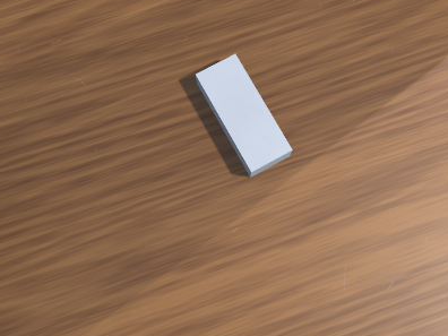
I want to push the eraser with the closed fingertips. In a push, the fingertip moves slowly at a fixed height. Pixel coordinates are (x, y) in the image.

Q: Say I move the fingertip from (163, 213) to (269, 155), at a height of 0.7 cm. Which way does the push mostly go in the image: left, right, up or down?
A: right

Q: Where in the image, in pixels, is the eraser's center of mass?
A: (243, 115)

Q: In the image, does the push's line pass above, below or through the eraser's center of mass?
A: Below it

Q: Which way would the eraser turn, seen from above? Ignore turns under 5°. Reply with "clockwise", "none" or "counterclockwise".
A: counterclockwise
